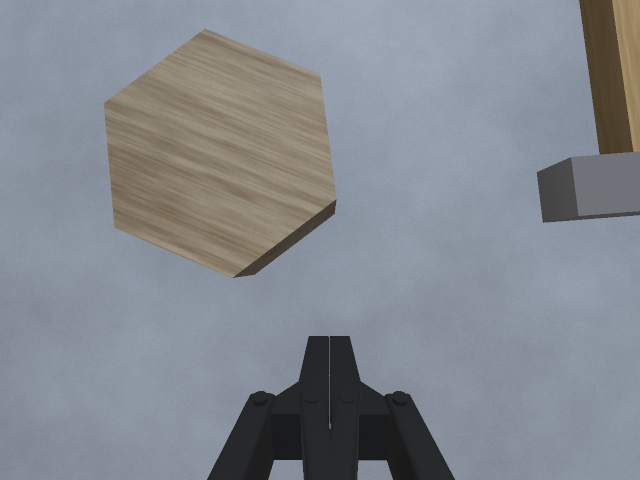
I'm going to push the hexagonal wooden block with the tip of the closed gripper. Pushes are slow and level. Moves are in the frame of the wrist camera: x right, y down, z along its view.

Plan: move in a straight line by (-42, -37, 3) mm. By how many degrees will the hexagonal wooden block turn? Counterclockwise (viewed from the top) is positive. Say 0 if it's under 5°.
-17

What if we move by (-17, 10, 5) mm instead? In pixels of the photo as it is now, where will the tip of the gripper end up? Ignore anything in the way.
(286, 374)
